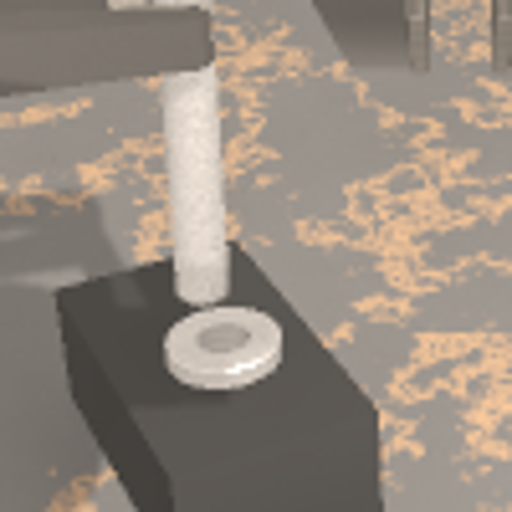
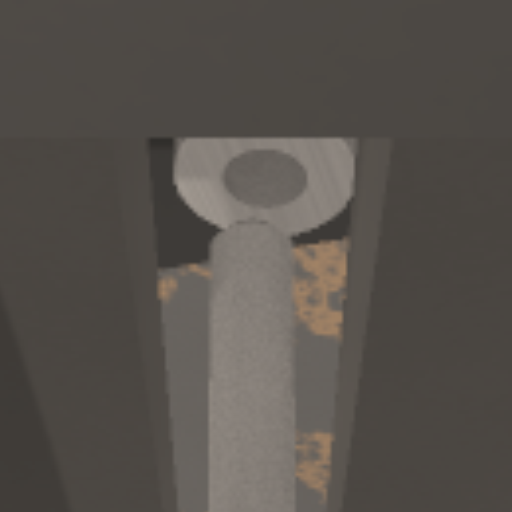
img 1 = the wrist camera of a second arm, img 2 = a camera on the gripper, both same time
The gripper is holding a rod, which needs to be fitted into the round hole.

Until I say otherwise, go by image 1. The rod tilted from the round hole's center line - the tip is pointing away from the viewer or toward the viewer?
toward
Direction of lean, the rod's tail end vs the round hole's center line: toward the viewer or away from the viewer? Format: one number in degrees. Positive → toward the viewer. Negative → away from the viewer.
-2
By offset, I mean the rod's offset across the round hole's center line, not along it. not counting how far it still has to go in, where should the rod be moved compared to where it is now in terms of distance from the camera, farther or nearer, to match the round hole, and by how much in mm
farther, 1 mm
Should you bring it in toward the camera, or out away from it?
Out away from it
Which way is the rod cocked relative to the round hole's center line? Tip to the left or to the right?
left
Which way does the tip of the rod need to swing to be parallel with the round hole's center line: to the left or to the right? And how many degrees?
2° right
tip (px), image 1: [203, 297]
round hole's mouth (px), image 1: [223, 337]
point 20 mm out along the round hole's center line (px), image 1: [214, 248]
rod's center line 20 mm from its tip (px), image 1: [197, 203]
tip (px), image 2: [252, 236]
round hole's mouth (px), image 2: [265, 179]
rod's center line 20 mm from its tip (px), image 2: [252, 388]
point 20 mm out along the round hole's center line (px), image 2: [260, 322]
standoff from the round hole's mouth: 10 mm
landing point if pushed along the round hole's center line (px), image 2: [254, 162]
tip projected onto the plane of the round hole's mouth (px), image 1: [208, 343]
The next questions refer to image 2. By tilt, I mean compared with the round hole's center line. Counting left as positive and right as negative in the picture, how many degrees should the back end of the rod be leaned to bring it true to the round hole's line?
2°
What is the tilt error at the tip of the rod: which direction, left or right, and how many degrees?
Left, 2°
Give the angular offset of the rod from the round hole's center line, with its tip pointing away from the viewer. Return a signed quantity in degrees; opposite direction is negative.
-2
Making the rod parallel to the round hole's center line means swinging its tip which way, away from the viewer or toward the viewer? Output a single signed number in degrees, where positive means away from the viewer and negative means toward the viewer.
+2
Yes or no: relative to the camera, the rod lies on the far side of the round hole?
No
